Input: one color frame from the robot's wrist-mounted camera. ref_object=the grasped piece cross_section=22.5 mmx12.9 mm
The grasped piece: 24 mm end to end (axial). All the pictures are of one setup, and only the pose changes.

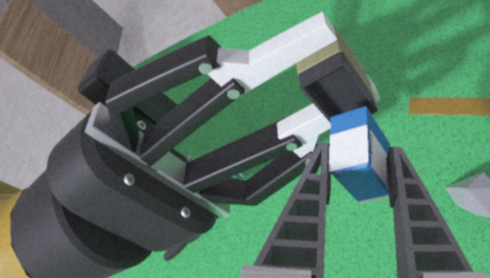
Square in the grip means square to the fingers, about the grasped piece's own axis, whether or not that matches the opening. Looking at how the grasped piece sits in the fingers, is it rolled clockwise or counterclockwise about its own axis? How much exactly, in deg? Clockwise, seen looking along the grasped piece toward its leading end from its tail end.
Counterclockwise, 30°
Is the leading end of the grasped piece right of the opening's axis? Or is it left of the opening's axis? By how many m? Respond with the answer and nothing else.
Right, 0.004 m
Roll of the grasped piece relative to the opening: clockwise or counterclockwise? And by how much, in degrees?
Clockwise, 2°
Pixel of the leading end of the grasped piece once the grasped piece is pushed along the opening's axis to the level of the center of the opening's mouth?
[358, 116]
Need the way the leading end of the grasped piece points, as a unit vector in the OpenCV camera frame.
[0.04, -0.81, 0.58]
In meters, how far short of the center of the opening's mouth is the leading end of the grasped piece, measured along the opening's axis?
0.006 m

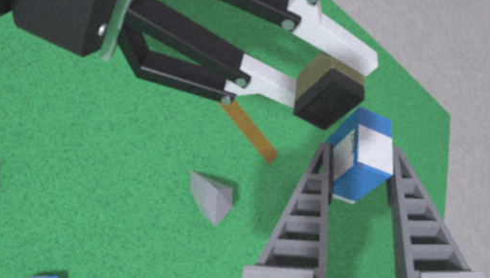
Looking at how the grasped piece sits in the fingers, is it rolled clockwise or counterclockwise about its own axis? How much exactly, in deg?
Clockwise, 27°
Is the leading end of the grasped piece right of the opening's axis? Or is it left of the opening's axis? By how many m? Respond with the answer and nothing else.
Right, 0.011 m
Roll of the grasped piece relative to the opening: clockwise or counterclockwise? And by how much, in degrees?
Counterclockwise, 8°
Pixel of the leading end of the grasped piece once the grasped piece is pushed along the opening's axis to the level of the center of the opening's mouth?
[356, 87]
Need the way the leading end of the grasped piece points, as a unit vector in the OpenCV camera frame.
[0.08, -0.81, 0.58]
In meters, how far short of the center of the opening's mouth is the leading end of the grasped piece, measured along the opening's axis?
0.020 m

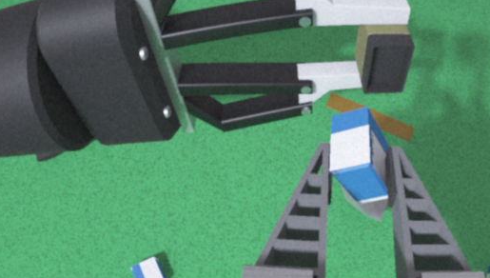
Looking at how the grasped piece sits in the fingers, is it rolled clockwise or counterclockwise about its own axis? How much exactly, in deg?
Counterclockwise, 28°
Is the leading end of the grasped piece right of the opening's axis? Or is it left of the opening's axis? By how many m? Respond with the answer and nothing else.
Left, 0.015 m
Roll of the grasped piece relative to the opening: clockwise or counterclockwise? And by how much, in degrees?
Counterclockwise, 28°
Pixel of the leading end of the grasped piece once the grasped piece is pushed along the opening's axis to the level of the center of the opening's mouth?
[350, 74]
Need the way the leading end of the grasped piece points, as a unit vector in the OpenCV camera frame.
[0.04, -0.81, 0.58]
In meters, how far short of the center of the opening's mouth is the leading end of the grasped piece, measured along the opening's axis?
0.028 m

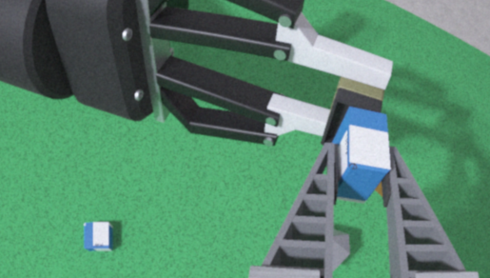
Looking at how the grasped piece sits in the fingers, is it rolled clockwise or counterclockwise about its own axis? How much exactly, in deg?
Clockwise, 13°
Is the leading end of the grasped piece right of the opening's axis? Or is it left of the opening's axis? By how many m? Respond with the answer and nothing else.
Right, 0.003 m
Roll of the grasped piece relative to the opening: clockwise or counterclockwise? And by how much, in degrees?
Clockwise, 3°
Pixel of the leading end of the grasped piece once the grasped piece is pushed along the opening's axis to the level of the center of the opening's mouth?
[360, 114]
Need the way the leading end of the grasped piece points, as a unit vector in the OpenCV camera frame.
[0.04, -0.81, 0.58]
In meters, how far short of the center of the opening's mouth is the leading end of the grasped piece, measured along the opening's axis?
0.007 m

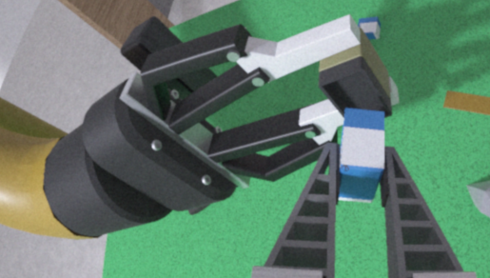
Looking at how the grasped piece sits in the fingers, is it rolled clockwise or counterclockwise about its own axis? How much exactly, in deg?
0°
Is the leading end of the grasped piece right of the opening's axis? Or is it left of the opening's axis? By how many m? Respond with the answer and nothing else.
Right, 0.001 m
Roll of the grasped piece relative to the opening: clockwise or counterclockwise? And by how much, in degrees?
Clockwise, 32°
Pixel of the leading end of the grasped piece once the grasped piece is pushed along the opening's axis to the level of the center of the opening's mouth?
[360, 107]
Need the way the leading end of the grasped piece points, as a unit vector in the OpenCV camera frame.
[0.09, -0.83, 0.55]
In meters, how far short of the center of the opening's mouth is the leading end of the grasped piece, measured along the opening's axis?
0.010 m

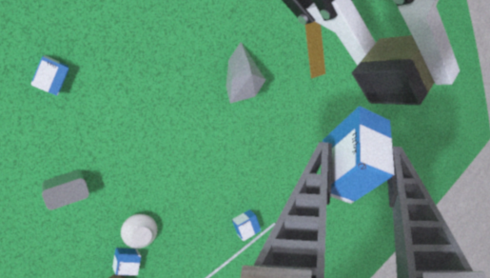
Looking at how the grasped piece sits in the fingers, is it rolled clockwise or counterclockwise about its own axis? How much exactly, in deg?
Clockwise, 30°
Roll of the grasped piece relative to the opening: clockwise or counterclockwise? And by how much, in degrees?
Counterclockwise, 23°
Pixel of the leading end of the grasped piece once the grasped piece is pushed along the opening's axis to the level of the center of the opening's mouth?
[388, 82]
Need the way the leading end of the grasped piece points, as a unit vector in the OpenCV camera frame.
[0.04, -0.81, 0.58]
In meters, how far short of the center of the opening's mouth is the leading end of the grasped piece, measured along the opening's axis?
0.025 m
